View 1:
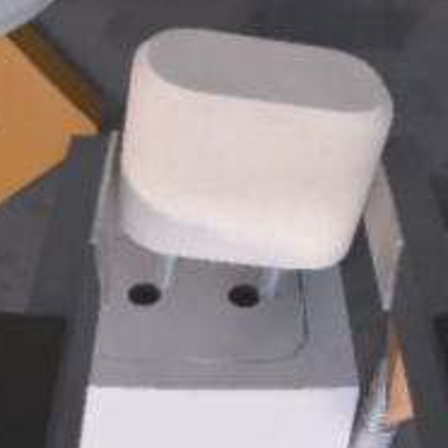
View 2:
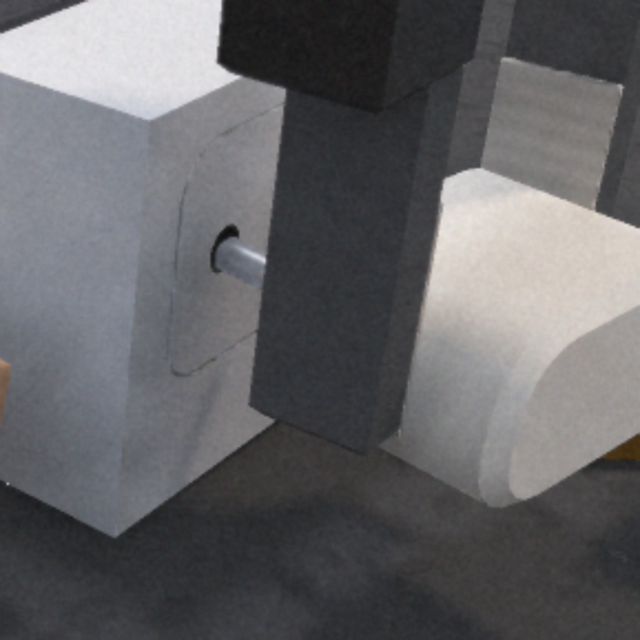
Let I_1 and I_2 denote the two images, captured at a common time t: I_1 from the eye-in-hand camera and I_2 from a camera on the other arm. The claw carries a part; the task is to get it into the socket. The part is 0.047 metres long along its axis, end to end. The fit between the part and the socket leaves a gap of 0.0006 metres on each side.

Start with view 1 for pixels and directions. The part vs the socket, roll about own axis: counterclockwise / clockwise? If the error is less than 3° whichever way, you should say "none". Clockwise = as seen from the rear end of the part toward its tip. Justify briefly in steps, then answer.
Across its tip, its midline runs from (155, 280) to (279, 294)
Matched to the socket, that would run from (155, 280) to (279, 294)
So it's rolled about 0°
Answer: none
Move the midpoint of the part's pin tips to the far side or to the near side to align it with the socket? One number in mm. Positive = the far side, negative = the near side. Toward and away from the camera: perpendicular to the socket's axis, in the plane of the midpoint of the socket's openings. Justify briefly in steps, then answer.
View 1: tip at (218, 288), socket at (194, 295)
View 2: tip at (276, 231), socket at (265, 224)
Let g be the gap along the axis, d the offset away from view 1's camera, and s the offset to the right in view 1
s ≈ 4.5 mm
In view 1 it looks 1.3 mm out along the axis: 0.7 g + 0.72 d - 0.02 s = 1.3
In view 2 it looks 0.3 mm across the axis (down is positive): 0.87 d + 0.49 s = 0.3
Solving: g = 4.2 mm, d = -2.2 mm
Answer: 2.2
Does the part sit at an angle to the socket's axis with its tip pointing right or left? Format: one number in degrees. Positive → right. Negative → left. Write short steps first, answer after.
Tip at (218, 288)
30 mm back along its center line: (247, 159)
If it were straight, that would be at (218, 157)
The difference has a component of 28.6 px right
At about 6.17 px/mm, that's 28.6 / 6.17 = 4.6 mm
Its rear end leans asin(4.6 / 30) = 9° that way, so its tip points left
Answer: -9
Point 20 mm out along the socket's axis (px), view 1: (192, 215)
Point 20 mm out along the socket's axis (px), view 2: (405, 273)
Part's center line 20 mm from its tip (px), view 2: (406, 290)
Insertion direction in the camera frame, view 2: [-0.74, -0.37, 0.56]
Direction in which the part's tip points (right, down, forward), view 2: [-0.63, -0.43, 0.65]
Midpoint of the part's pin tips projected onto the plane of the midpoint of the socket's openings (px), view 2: (248, 221)
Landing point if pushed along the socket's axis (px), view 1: (218, 303)
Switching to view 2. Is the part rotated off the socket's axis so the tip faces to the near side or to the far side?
Far side
